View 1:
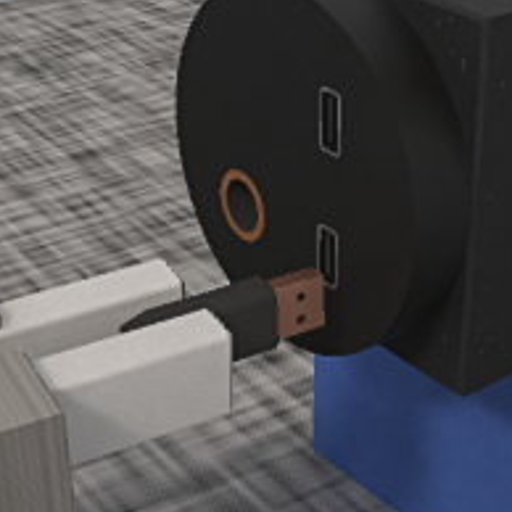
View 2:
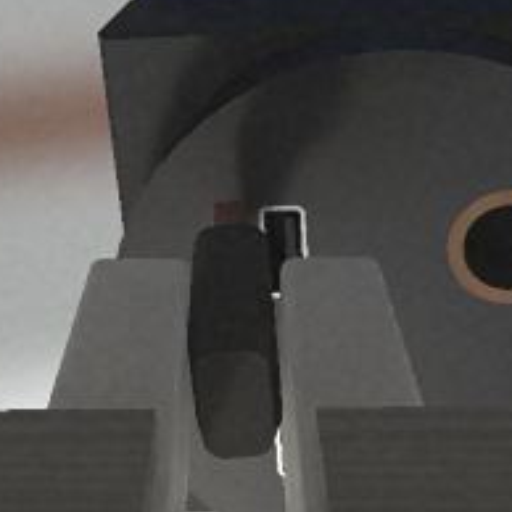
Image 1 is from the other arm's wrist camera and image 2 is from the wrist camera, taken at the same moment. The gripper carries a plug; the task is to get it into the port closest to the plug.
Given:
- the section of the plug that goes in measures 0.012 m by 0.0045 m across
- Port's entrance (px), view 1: [327, 256]
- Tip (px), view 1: [319, 295]
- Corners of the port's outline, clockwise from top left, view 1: [320, 225], [335, 234], [334, 287], [319, 278]
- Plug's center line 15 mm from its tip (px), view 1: [255, 316]
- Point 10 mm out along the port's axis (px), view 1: [289, 270]
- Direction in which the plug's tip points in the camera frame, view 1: [0.87, -0.23, 0.44]
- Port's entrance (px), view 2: [284, 252]
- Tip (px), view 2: [234, 243]
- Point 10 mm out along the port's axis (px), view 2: [277, 283]
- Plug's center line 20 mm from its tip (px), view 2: [235, 306]
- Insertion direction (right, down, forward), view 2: [0.11, -0.41, 0.91]
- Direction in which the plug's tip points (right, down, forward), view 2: [-0.02, -0.37, 0.93]
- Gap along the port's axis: 6.8 mm
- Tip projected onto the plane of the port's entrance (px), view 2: [241, 223]
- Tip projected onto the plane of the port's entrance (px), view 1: [344, 286]
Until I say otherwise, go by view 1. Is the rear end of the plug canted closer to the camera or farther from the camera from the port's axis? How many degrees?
7° farther
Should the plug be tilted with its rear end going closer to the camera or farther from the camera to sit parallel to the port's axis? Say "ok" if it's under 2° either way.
Closer
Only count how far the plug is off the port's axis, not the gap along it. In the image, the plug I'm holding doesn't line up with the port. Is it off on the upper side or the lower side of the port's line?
lower
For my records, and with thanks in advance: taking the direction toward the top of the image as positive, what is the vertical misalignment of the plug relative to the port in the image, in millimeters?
-7.0 mm
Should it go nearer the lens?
No
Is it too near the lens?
Yes
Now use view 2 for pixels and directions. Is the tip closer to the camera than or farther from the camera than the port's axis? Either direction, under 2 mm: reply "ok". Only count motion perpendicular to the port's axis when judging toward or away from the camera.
Closer
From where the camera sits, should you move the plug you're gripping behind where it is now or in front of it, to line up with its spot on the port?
Behind
